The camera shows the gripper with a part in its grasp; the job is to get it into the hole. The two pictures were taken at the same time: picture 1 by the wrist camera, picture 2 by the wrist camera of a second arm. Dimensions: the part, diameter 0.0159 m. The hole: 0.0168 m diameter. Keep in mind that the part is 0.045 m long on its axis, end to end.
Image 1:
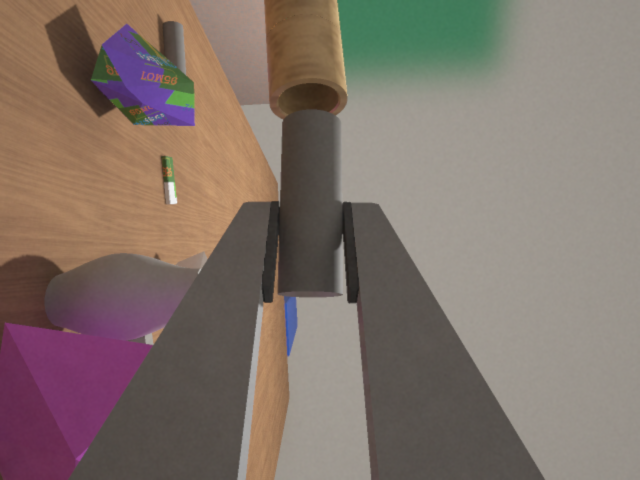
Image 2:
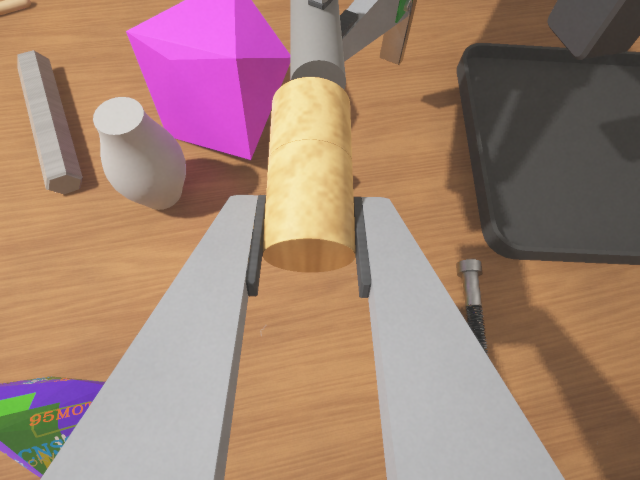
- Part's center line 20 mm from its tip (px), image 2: (316, 39)
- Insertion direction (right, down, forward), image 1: [-0.07, -0.96, 0.27]

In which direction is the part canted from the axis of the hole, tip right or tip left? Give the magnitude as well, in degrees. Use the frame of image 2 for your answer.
2.1 deg right

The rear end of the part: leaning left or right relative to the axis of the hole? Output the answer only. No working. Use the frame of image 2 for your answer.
Left
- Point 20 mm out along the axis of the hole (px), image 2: (311, 54)
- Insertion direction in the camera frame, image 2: [-0.01, 0.91, -0.41]
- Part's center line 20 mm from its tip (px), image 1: (311, 196)
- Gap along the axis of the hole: 8.1 mm
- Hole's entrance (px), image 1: (308, 102)
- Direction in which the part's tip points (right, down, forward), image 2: [0.03, 0.87, -0.49]

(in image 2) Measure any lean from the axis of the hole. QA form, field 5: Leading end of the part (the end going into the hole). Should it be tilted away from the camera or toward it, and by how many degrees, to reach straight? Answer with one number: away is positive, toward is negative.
4.6°

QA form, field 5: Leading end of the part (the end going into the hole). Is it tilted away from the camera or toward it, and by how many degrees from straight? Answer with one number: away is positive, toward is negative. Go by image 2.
-4.6°
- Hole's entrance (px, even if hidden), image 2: (311, 106)
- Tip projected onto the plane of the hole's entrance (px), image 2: (318, 105)
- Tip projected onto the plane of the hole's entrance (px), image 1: (309, 98)
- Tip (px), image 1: (311, 125)
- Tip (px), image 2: (318, 83)
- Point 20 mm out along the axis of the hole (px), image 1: (313, 169)
